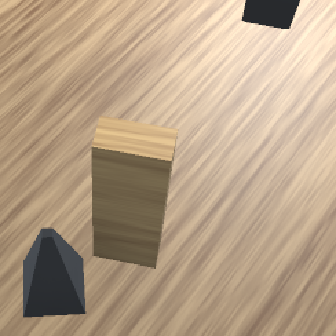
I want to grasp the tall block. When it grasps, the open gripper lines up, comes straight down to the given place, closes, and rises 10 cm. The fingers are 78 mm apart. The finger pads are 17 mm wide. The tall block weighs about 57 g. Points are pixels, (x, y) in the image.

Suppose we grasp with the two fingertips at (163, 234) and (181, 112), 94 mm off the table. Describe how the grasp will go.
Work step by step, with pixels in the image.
Way in: clear.
The fingers overlap it by 24 mm from their tips.
Width at the pads: 20 mm
Once gripped, the pads press on it head-on.
Weight: about 57 g
Center of mass: (130, 199), 18 mm horizontally from the middle of where it's gripped
The pads can hold that.
Answer: It's held firmly, and lifts cleanly.
